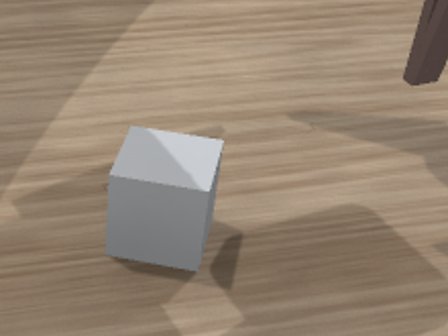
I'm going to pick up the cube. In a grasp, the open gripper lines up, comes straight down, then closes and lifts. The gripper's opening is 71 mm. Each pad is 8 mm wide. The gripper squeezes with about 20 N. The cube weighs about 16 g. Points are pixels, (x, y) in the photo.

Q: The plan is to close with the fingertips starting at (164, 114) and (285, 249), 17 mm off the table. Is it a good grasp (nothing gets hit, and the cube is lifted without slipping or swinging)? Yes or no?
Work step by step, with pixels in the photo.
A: Way in: clear.
The fingers overlap it by 9 mm from their tips.
They meet a corner or a slope.
That's too steep for friction to hold.
Answer: No
